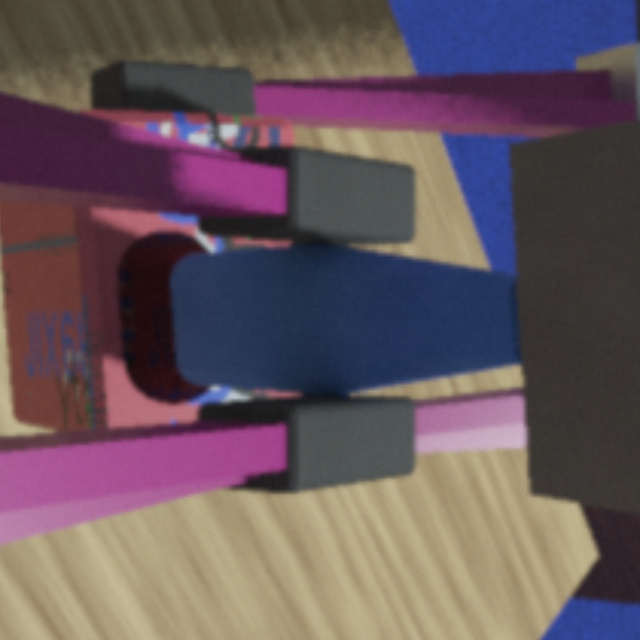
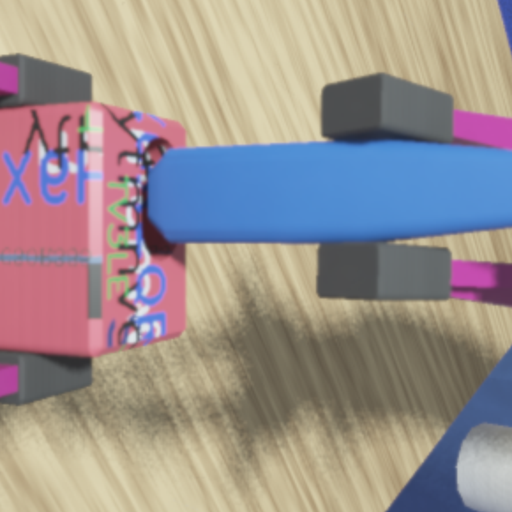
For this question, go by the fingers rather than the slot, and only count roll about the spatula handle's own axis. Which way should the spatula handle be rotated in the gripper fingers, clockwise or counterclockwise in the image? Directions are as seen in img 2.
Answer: Clockwise
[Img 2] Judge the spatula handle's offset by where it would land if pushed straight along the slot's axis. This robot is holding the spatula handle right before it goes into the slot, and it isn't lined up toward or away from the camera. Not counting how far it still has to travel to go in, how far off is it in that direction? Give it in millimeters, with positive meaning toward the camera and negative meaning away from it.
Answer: +2.2 mm
